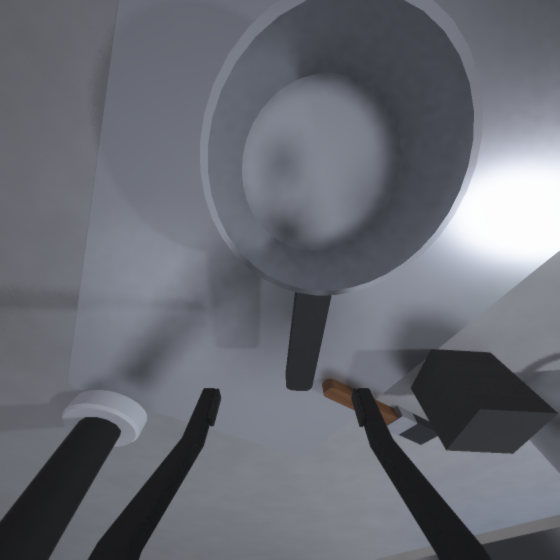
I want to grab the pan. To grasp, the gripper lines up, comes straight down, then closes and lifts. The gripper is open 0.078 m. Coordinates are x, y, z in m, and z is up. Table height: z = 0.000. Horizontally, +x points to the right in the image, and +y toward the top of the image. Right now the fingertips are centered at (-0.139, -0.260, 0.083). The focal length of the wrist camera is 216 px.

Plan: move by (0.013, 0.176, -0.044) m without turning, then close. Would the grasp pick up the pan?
No.

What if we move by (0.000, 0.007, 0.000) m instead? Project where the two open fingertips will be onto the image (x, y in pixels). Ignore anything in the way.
(219, 385) and (353, 385)

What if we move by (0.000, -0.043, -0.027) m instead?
(236, 395) and (333, 395)
